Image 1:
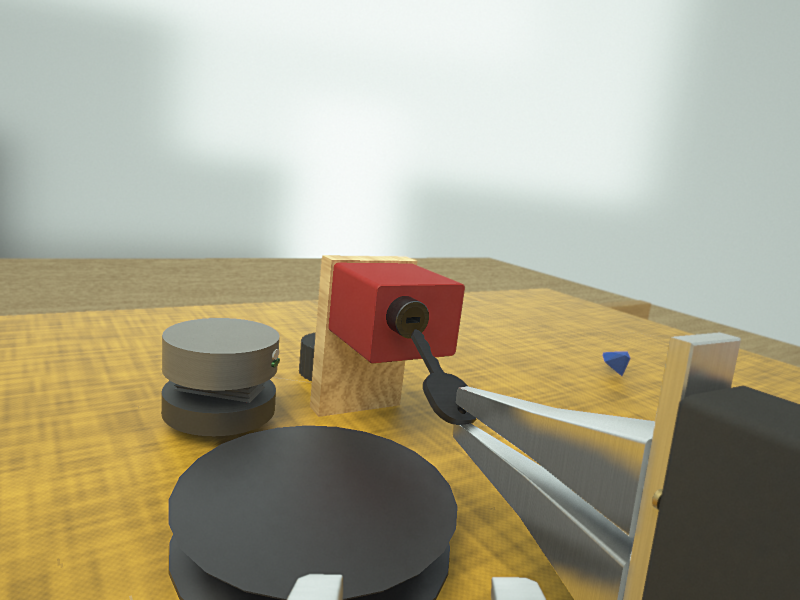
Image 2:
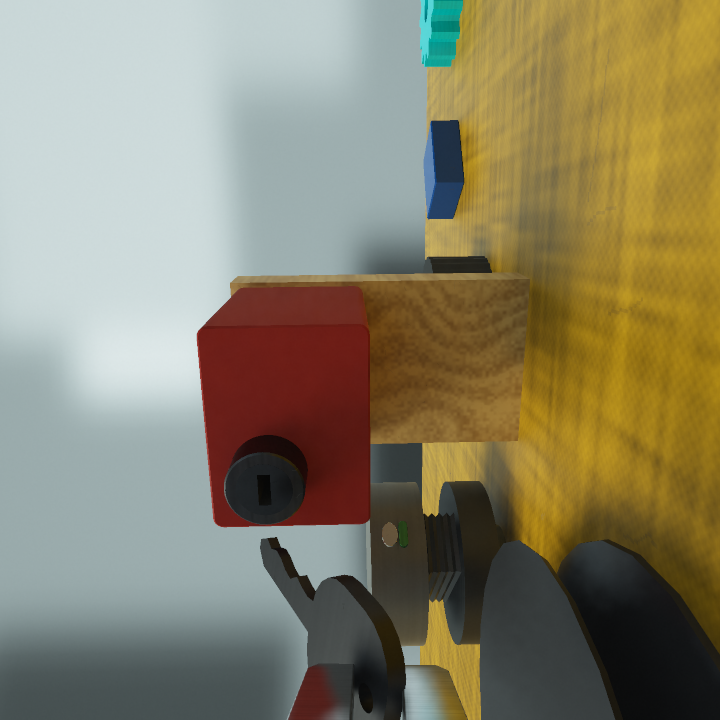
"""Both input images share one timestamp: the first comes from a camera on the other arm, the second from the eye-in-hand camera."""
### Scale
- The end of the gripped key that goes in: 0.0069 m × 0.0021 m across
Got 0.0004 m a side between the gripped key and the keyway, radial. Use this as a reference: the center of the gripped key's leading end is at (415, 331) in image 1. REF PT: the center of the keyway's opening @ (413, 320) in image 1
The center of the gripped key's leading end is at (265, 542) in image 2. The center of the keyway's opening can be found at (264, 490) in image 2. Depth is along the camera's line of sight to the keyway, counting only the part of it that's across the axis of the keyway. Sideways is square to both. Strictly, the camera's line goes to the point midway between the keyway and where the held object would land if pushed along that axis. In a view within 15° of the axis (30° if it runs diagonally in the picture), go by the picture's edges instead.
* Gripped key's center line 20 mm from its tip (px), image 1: (434, 365)
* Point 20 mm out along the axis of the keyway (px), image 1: (436, 333)
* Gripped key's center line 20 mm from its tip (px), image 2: (305, 598)
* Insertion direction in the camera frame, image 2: [-0.03, -0.29, 0.96]
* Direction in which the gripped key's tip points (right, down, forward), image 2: [-0.50, -0.25, 0.83]
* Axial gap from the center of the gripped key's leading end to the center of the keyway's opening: 1.18 cm
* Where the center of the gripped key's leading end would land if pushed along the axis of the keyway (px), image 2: (271, 512)
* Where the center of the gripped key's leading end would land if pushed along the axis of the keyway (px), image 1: (402, 323)
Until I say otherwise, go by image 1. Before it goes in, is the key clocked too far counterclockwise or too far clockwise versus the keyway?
clockwise
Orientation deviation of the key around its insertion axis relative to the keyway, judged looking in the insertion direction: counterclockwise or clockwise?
clockwise
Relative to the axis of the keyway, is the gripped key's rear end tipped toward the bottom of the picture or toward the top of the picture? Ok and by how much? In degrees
25° down
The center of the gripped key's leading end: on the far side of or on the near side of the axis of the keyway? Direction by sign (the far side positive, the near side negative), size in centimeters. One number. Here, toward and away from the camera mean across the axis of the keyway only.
-0.45
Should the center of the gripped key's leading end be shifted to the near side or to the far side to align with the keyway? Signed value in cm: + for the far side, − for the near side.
0.45
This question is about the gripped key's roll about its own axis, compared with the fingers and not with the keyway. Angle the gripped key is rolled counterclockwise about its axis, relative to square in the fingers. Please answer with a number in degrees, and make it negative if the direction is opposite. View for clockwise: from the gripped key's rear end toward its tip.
-11
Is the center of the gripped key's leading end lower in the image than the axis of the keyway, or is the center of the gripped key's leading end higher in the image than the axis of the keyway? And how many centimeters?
0.39 cm lower
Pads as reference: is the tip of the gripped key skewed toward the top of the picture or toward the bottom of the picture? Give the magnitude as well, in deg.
32° up
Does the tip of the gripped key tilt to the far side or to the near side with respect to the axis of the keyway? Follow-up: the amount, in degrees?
14° to the near side
